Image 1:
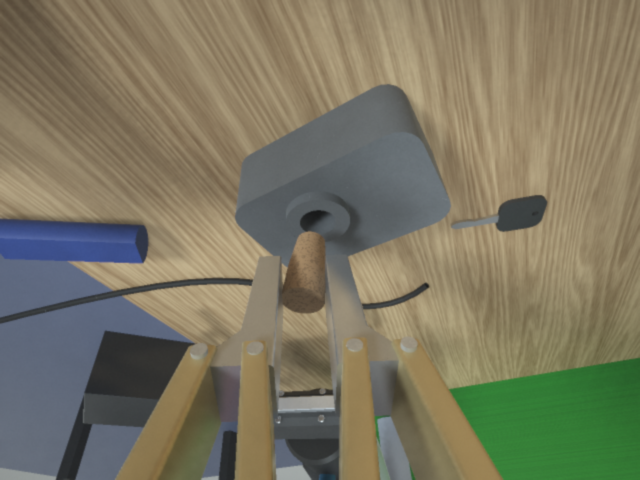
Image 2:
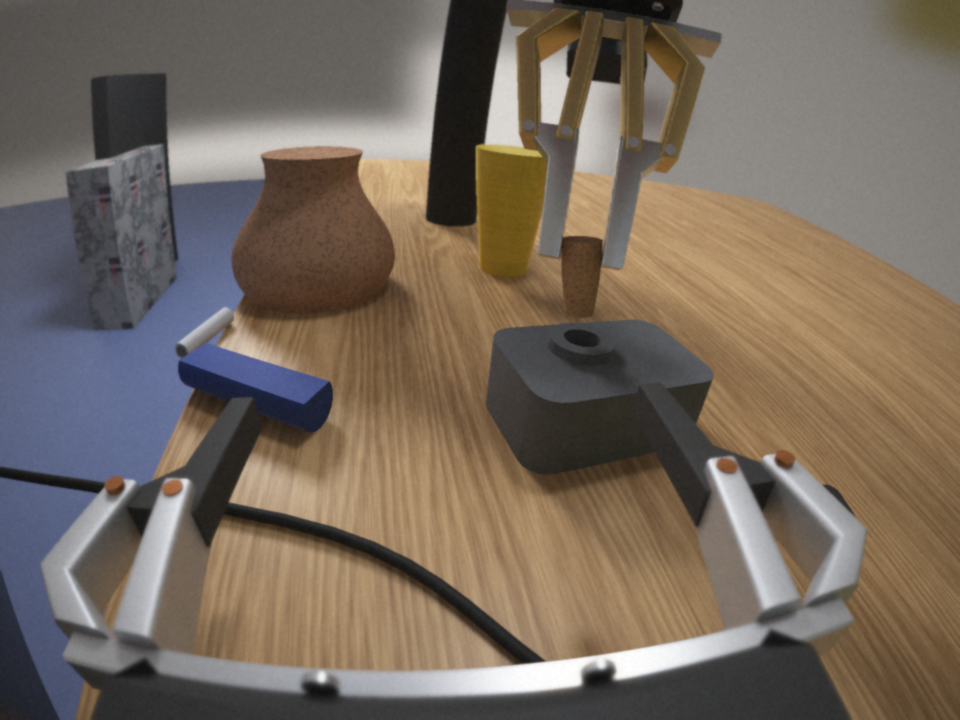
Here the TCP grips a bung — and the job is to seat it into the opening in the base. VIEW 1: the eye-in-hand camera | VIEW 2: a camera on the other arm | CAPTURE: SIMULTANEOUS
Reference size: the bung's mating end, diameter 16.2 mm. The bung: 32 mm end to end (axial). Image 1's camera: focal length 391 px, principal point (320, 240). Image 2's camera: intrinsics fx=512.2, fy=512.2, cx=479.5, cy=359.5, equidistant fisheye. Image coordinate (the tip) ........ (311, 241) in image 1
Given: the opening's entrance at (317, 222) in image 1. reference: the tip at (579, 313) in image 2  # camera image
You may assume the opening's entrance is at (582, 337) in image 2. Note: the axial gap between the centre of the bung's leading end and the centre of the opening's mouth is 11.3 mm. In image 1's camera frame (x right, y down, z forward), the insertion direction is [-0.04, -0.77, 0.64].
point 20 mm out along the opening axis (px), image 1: (319, 257)
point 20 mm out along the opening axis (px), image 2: (590, 296)
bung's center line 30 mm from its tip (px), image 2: (581, 244)
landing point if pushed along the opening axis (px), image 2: (574, 336)
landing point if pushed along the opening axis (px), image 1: (310, 222)
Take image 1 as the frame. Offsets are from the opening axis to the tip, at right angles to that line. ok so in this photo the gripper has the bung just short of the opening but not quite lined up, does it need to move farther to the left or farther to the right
farther to the right
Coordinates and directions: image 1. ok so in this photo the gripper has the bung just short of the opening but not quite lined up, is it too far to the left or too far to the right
too far to the left
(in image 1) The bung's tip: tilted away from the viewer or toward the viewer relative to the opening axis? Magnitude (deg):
away, 5 degrees
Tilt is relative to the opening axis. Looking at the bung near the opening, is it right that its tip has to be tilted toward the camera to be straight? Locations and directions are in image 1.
Yes
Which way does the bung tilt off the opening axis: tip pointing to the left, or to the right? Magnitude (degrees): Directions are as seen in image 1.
right, 7 degrees
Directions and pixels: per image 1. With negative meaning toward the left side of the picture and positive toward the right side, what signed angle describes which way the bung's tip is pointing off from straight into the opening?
+7°
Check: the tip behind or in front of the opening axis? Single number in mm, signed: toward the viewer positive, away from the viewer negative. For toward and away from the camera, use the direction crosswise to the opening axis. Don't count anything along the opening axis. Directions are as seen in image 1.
0.2
